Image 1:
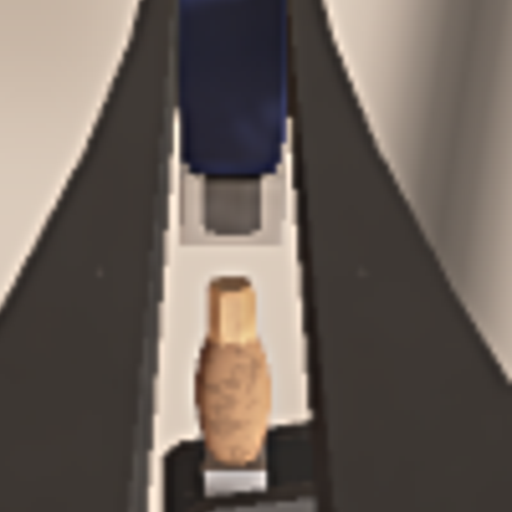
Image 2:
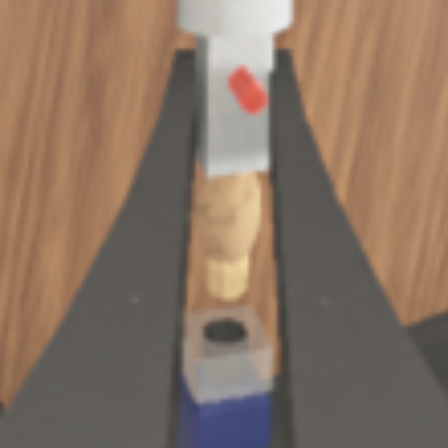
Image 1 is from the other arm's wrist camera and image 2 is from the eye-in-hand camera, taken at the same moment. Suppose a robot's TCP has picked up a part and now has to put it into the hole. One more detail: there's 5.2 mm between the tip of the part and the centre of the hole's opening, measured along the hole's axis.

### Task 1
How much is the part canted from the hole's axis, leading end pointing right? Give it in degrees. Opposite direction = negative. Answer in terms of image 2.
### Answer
-1
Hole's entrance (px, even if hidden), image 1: [231, 225]
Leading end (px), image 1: [230, 283]
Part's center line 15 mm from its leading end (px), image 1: [234, 441]
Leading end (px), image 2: [226, 290]
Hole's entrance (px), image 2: [224, 331]
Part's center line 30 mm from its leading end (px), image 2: [233, 35]
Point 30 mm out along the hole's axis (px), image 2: [228, 81]
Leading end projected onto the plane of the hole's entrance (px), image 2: [225, 330]
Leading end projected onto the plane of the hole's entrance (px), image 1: [230, 226]
